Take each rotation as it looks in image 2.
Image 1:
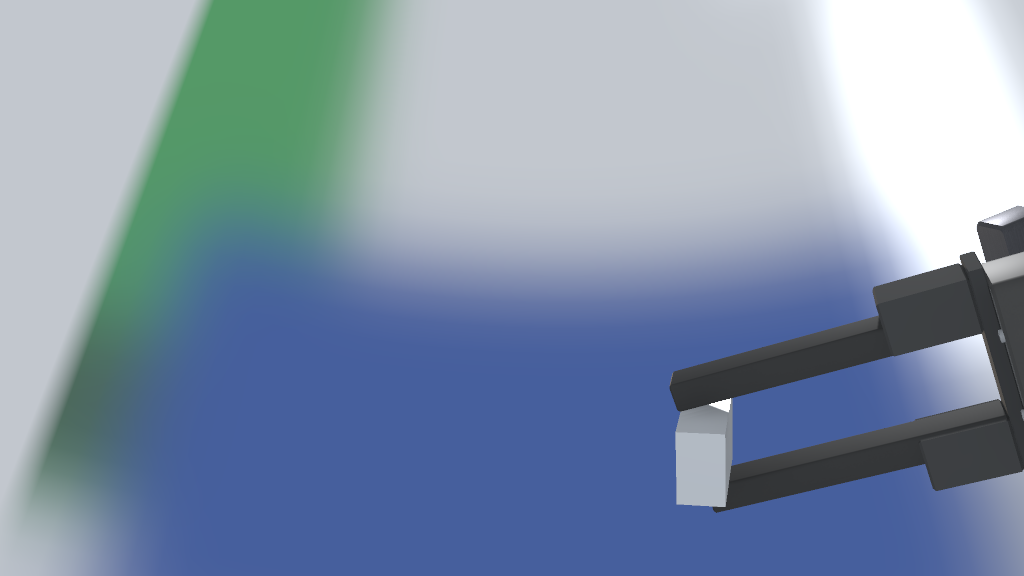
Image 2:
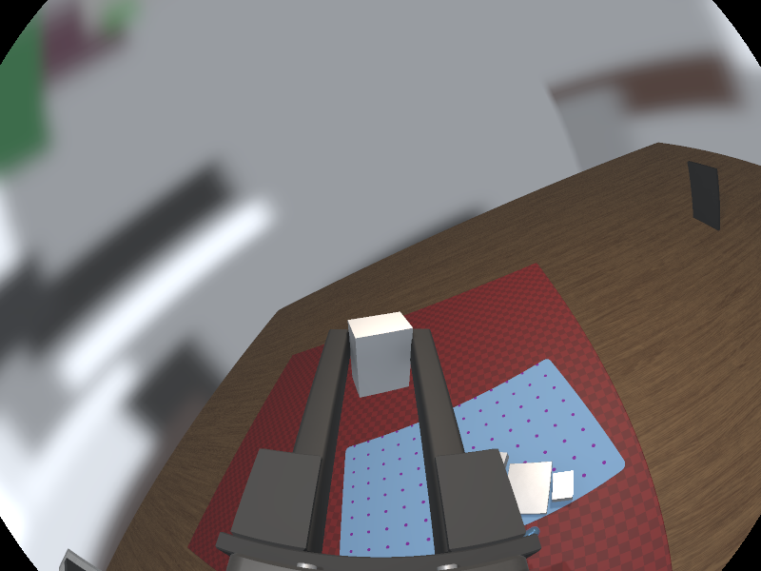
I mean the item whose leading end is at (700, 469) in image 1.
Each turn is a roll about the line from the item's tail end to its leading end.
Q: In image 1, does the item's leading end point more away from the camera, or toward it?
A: Toward
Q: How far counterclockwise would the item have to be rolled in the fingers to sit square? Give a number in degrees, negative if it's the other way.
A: -17.7
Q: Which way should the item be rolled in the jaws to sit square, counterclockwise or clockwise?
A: Clockwise
